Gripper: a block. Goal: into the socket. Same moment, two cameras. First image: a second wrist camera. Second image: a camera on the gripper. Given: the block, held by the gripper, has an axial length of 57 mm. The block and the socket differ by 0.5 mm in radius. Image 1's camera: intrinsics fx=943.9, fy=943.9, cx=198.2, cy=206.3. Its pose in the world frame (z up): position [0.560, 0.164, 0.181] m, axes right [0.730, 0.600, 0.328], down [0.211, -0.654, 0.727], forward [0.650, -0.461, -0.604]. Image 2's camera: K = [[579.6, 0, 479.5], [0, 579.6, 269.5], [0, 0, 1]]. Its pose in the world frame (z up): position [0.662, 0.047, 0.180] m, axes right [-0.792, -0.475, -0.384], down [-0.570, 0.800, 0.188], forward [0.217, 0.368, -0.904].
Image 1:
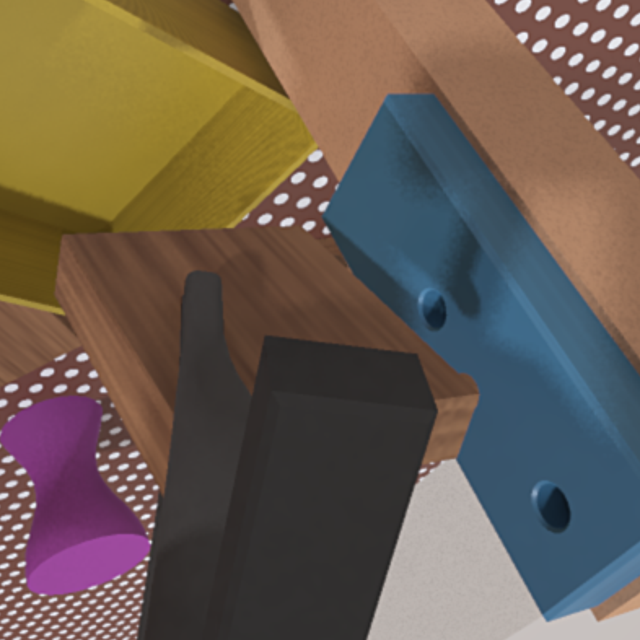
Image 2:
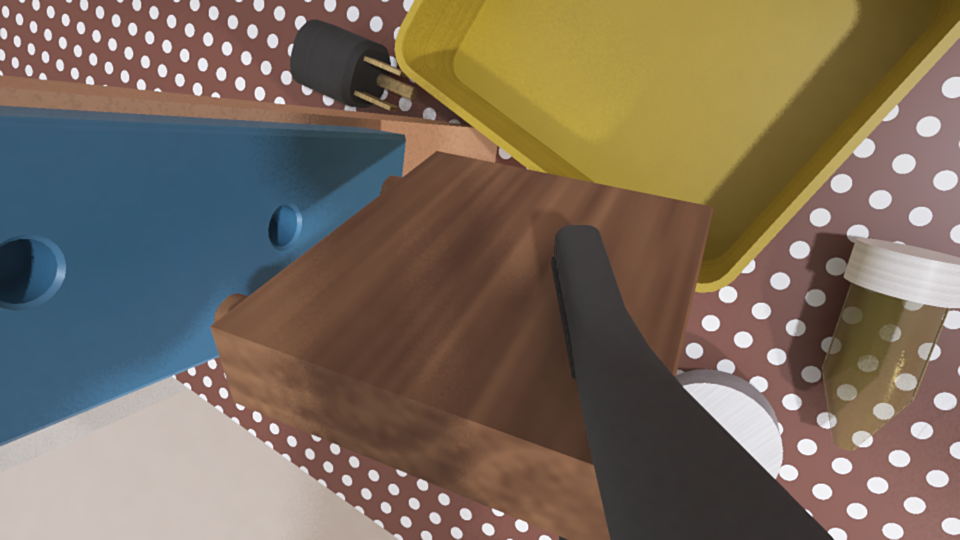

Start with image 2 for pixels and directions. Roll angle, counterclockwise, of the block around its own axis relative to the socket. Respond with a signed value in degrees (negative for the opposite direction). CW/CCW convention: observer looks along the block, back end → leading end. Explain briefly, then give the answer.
Across its leading end, its midline runs from (318, 226) to (323, 258)
Matched to the socket, that would run from (322, 224) to (319, 260)
So it's rolled about 20° counterclockwise
So: 20
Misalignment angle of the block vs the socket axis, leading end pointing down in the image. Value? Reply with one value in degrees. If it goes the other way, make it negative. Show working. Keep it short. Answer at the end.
Leading end at (321, 242)
50 mm back along its center line: (626, 327)
If it were straight, that would be at (627, 319)
The difference has a component of 7.8 px down in the image
At about 7.42 px/mm, that's 7.8 / 7.42 = 1.1 mm
Its back end leans asin(1.1 / 50) = 1° that way, so its leading end points up in the image
So: -1
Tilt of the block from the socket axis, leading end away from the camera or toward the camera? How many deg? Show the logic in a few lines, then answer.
Leading end at (321, 242)
50 mm back along its center line: (626, 327)
If it were straight, that would be at (627, 319)
The difference has a component of 0.8 px away from the camera
At about 0.69 px/mm, that's 0.8 / 0.69 = 1.2 mm
Its back end leans asin(1.2 / 50) = 1° that way, so its leading end points toward the camera
So: toward, 1 deg
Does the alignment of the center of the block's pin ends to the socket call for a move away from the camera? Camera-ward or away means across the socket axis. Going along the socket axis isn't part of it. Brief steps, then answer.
Image 2: leading end at (321, 242), socket at (185, 244)
Image 1: leading end at (398, 325), socket at (486, 400)
Let g be the gap along the axis, d the offset away from image 2's camera, and s the offset downward in image 2
s ≈ -5.5 mm
In image 2 it looks 18.8 mm out along the axis: 0.69 g + 0.73 d + 0.03 s = 18.8
In image 1 it looks -16.2 mm across the axis (down is positive): -0.99 d - 0.12 s = -16.2
Solving: g = 9.5 mm, d = 17.0 mm
So: no
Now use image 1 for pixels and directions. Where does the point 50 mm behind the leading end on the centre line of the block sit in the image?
(149, 349)
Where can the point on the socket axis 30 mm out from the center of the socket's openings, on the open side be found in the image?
(346, 426)
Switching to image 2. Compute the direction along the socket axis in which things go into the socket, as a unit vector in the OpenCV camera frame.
[-0.91, -0.22, 0.34]
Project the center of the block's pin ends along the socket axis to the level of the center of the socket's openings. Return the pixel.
(274, 231)
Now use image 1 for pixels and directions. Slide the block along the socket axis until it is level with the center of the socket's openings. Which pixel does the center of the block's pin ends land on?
(439, 319)
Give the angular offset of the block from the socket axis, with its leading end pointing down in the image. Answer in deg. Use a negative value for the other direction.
1
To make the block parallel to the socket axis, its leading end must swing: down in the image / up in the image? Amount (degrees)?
up, 1 deg
